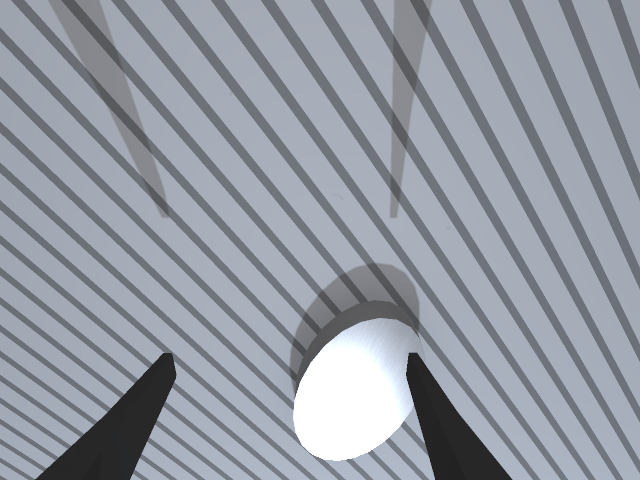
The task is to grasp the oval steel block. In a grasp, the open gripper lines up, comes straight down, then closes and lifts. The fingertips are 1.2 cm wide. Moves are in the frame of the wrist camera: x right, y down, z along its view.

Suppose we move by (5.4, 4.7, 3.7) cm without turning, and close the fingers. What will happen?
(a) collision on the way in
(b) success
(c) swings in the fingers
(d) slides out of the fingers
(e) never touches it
e

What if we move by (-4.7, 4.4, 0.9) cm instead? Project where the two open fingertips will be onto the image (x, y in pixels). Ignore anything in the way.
(67, 466) and (285, 465)

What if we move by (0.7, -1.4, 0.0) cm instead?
(192, 327) and (425, 326)
